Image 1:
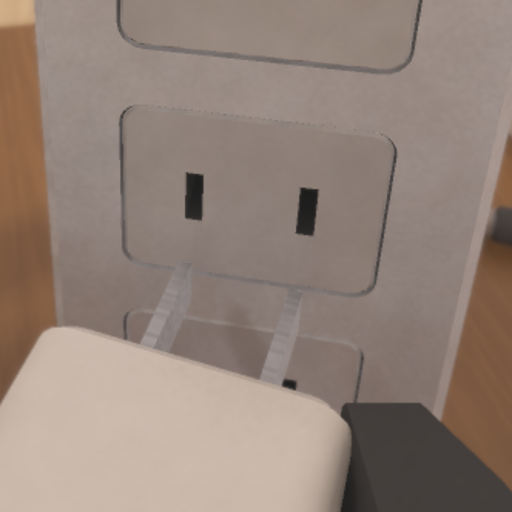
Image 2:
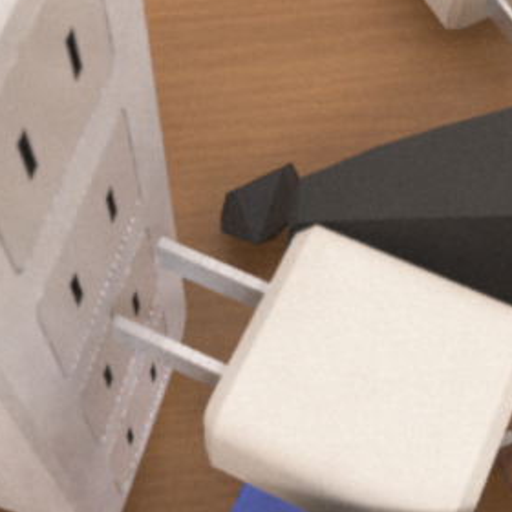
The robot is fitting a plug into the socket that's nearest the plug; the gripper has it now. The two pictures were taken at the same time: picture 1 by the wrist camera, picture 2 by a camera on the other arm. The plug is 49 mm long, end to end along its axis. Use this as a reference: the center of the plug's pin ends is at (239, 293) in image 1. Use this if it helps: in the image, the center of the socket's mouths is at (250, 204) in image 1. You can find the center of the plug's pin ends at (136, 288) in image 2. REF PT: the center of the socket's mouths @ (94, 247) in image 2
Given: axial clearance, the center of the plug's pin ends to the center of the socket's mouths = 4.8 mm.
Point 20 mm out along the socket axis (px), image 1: (225, 339)
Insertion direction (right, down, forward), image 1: [0.21, -0.51, 0.83]
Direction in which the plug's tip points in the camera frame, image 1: [0.35, -0.52, 0.78]
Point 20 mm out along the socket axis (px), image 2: (244, 288)
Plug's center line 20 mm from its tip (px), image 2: (272, 349)
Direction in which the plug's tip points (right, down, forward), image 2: [-0.89, -0.40, 0.23]
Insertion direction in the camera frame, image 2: [-0.94, -0.26, 0.21]
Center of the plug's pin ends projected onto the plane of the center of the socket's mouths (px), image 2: (103, 279)
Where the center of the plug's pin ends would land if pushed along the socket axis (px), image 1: (244, 263)
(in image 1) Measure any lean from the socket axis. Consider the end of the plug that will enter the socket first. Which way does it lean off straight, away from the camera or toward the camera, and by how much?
Toward the camera, 3°
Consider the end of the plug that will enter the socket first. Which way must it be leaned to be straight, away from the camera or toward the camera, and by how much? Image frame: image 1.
Away from the camera, 3°
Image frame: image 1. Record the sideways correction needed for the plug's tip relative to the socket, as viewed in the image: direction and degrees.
Left, 8°
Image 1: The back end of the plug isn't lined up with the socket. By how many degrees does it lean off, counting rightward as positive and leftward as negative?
-8°
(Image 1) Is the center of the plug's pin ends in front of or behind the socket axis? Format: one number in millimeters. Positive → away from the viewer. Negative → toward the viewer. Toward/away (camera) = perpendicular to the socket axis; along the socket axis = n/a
9.1
